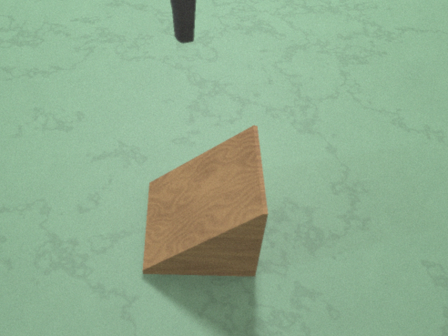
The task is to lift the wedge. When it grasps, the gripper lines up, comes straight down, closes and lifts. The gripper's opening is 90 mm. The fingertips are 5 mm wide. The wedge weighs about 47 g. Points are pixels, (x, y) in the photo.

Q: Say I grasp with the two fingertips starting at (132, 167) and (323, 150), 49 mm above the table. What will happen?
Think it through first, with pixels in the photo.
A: Way in: clear.
Between the pads: nothing. They close 2 mm short of it.
Answer: The fingers miss it, and close on air.
